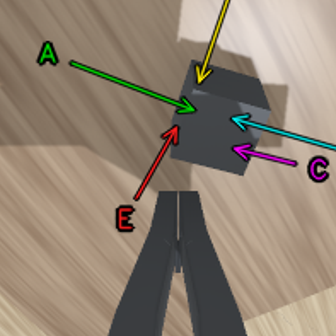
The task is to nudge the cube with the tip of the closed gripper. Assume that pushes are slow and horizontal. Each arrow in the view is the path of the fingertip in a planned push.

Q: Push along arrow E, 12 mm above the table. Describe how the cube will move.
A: It slides, and turns clockwise by about 25° (seen from above).
